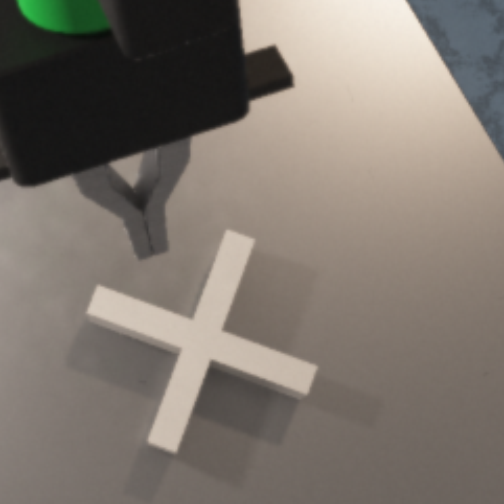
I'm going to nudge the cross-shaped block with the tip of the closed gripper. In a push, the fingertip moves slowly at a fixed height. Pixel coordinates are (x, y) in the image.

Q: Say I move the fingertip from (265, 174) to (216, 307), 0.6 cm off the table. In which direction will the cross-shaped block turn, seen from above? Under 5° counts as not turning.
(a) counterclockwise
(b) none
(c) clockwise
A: b
